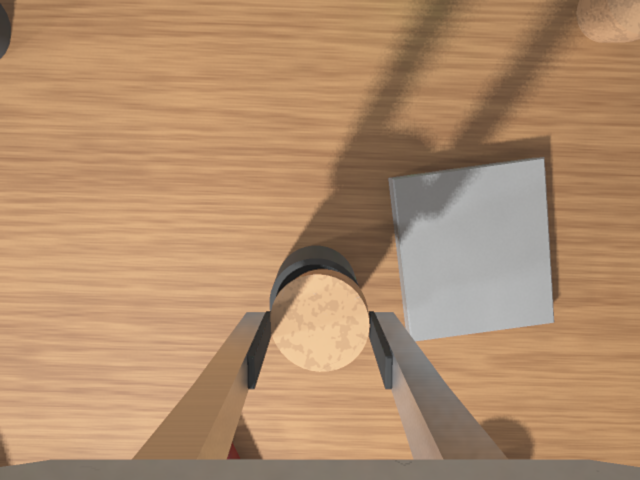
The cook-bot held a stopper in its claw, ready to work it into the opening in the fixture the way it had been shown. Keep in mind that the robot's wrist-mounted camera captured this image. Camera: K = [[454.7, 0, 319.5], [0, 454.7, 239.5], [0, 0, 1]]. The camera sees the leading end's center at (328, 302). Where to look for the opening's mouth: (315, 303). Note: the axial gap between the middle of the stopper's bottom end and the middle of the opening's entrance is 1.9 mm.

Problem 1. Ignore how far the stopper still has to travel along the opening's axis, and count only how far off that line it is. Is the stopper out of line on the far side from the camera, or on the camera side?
On the camera side, 0.9 mm.
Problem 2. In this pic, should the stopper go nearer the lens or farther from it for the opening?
Farther
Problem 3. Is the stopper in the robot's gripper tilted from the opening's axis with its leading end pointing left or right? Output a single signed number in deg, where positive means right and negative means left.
8.8
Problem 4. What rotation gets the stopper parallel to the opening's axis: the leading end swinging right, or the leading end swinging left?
left
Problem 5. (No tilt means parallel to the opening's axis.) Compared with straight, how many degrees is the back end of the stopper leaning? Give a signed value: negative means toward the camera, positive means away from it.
-1.7°
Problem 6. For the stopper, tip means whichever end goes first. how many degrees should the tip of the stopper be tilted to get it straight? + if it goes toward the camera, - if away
+1.7°
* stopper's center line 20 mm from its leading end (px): (320, 319)
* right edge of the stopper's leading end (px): (360, 302)
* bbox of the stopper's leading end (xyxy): [297, 271, 360, 333]
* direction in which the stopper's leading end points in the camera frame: [0.15, -0.13, 0.98]
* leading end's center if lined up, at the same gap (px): (315, 305)
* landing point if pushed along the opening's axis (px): (328, 300)
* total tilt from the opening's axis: 9.0°
